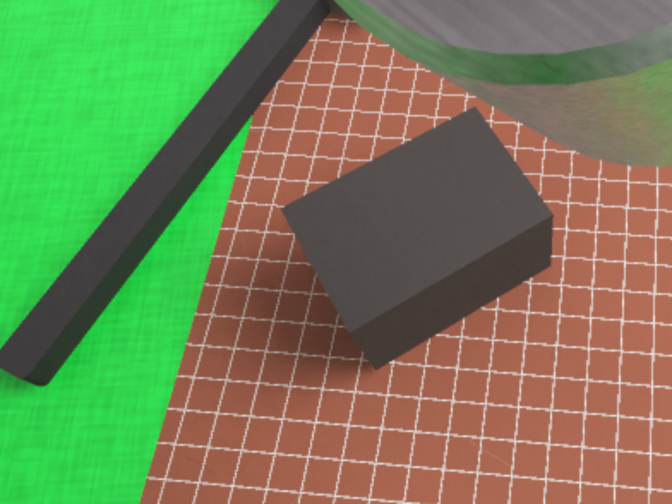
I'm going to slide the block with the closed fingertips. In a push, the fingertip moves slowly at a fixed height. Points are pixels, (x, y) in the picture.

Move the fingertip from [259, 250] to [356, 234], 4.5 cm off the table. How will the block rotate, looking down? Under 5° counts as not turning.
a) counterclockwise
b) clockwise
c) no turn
c

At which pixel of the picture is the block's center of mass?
[425, 239]
